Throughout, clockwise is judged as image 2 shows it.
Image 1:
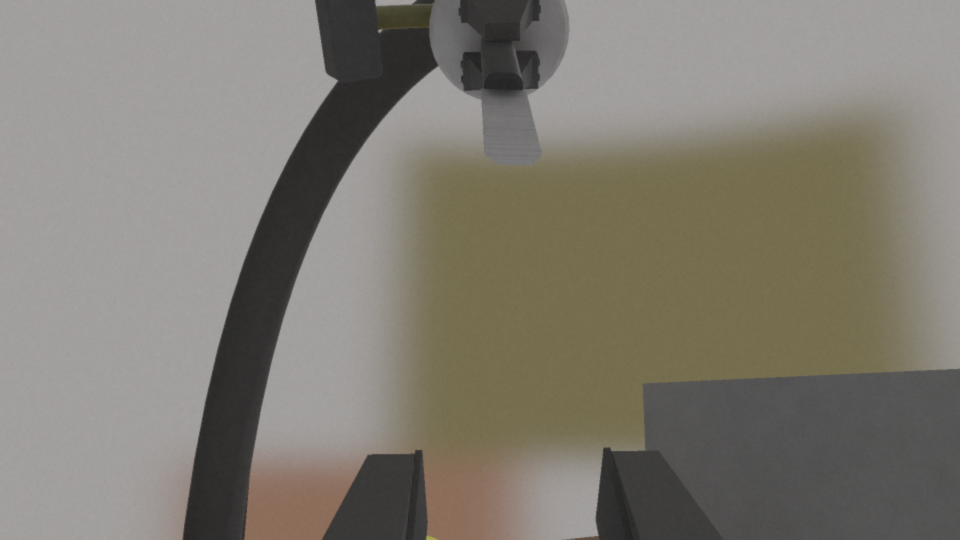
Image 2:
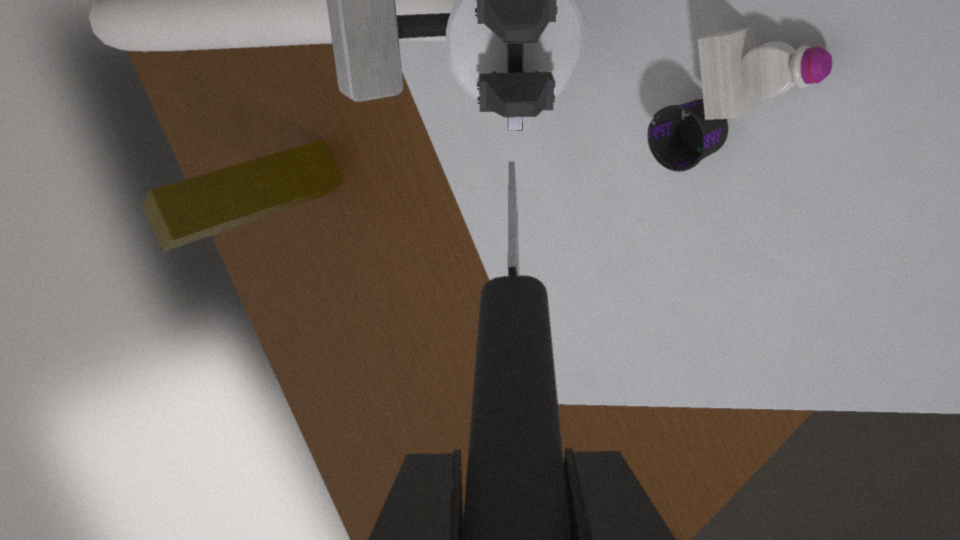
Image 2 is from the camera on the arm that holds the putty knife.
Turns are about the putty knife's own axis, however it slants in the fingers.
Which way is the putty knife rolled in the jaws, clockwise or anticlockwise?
anticlockwise
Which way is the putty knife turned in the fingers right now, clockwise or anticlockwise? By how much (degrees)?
anticlockwise, 4°
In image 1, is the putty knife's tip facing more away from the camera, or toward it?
toward
